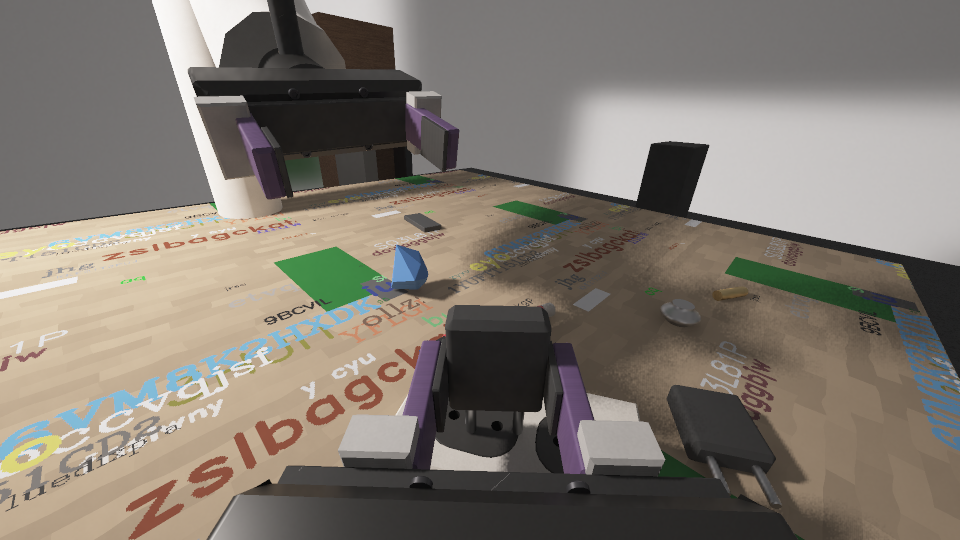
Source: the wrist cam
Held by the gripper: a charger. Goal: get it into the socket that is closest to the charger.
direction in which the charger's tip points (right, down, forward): [0.00, 0.89, 0.46]
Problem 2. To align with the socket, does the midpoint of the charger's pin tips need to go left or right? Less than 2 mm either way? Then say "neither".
left
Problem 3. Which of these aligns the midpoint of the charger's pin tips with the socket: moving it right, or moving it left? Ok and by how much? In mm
8.1 mm left
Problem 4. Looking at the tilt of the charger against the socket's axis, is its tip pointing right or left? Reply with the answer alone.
right
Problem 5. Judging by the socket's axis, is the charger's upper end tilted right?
no
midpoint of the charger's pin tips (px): [494, 430]
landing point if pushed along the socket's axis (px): [494, 431]
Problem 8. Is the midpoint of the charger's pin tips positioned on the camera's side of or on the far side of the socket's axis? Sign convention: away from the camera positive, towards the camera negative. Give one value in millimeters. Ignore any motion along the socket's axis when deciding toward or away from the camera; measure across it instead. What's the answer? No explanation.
-4.5
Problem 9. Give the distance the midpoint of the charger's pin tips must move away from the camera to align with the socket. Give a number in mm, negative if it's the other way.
4.5
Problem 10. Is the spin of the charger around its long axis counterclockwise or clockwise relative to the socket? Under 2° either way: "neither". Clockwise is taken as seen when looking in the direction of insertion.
counterclockwise
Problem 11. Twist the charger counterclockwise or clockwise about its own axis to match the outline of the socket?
clockwise
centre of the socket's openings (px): [475, 420]
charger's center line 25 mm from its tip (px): [495, 385]
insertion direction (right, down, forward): [-0.04, 0.90, 0.44]
